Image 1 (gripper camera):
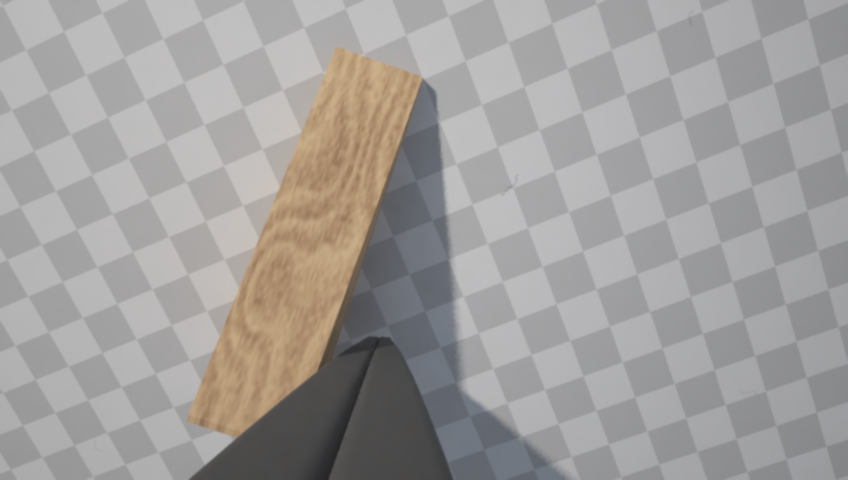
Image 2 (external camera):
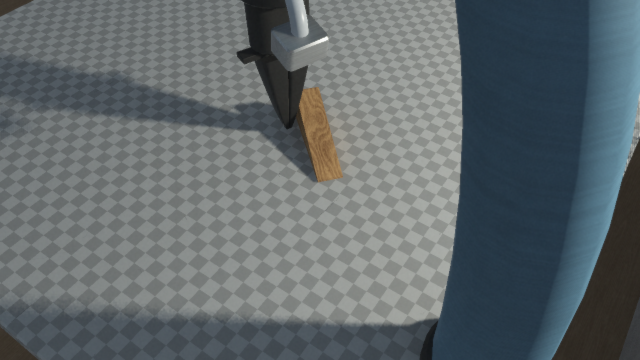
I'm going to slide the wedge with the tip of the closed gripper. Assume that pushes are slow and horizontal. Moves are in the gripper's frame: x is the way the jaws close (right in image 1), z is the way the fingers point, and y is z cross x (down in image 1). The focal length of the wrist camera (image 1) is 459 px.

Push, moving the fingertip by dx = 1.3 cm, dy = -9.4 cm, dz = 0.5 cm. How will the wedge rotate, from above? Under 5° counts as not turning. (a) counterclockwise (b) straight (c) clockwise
b

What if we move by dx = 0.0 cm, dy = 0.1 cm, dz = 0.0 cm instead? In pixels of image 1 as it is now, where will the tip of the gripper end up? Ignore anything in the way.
(379, 347)

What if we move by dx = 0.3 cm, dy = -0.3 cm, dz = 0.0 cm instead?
(389, 337)
